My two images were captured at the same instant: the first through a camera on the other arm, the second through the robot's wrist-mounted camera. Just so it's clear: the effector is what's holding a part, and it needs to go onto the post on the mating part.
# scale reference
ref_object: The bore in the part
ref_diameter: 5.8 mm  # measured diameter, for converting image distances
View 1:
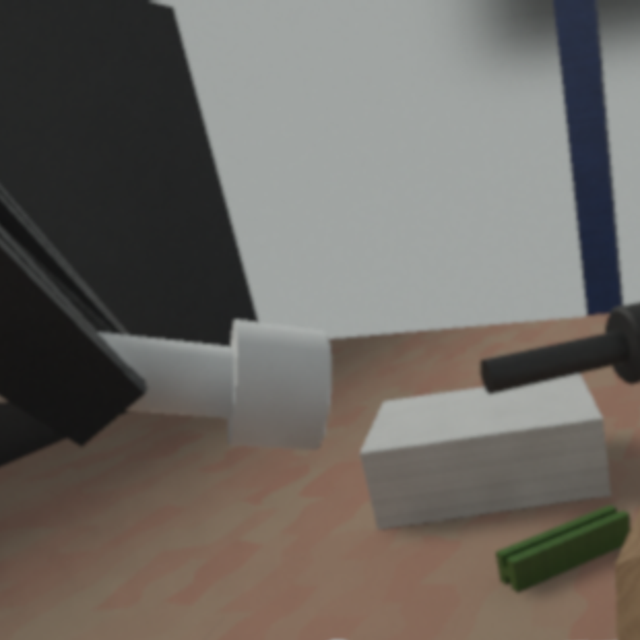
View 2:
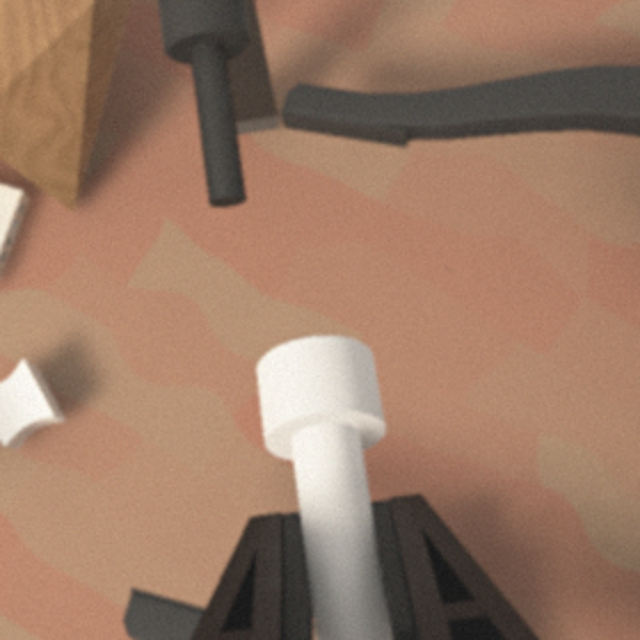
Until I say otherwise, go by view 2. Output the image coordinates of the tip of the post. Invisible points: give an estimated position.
(227, 202)
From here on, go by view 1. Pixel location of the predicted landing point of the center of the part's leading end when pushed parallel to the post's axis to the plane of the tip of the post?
(501, 352)
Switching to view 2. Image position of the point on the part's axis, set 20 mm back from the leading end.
(335, 510)
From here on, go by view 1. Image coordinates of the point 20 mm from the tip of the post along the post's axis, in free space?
(354, 406)
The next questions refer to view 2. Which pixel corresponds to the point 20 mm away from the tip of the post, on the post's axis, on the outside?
(246, 342)
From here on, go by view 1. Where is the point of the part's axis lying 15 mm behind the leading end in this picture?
(190, 379)
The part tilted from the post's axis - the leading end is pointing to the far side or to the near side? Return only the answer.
far side
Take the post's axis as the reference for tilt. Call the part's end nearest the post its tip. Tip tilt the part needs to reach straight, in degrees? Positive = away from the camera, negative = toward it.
-4.3°
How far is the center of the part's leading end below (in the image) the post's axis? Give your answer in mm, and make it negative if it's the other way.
-2.9
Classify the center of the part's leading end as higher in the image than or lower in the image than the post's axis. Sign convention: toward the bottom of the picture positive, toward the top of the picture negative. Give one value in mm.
-2.9
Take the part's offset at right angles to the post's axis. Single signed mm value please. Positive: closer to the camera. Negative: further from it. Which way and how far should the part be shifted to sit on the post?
-9.8
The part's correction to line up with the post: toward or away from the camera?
Away
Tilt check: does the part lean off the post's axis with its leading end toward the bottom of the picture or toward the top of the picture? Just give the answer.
down
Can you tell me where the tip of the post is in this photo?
(486, 377)
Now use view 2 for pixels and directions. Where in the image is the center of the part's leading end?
(314, 362)
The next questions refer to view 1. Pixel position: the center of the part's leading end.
(321, 391)
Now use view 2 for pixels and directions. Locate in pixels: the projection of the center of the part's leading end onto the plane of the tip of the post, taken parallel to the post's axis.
(288, 181)
